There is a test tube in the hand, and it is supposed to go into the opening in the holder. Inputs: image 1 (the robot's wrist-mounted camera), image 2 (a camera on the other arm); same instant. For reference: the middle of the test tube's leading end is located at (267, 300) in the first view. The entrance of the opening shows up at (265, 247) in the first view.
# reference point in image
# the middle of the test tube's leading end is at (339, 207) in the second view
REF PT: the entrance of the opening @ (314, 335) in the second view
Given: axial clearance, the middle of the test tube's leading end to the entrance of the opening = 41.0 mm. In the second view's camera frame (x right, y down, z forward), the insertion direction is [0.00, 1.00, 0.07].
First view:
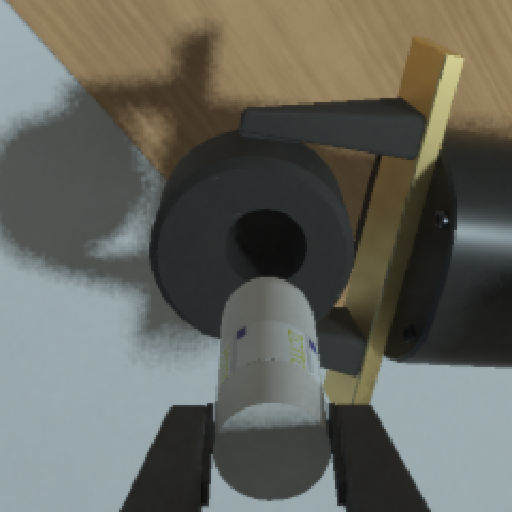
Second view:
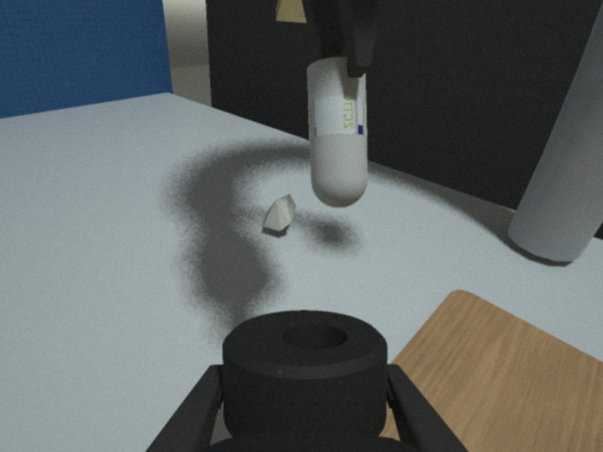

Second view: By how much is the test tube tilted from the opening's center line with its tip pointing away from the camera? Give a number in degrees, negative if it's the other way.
1
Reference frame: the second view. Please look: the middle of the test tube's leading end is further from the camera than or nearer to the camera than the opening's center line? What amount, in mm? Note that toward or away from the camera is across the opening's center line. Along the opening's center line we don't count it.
2.6 mm further
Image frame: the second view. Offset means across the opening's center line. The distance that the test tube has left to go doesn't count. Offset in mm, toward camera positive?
-2.6 mm
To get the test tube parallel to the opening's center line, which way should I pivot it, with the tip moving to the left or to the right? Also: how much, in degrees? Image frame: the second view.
2 degrees left
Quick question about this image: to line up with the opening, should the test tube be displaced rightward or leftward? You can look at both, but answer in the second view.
It should be displaced leftward.
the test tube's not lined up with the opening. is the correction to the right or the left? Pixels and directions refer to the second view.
to the left
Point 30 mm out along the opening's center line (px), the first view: (267, 308)
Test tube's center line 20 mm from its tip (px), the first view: (268, 360)
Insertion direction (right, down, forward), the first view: [0.00, -0.24, 0.97]
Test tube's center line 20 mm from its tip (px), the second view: (338, 143)
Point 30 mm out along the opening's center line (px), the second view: (315, 242)
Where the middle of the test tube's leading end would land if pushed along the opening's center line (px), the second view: (338, 333)
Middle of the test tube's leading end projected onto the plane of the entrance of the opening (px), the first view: (264, 218)
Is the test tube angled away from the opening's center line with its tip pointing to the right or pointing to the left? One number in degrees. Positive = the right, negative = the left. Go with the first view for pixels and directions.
0
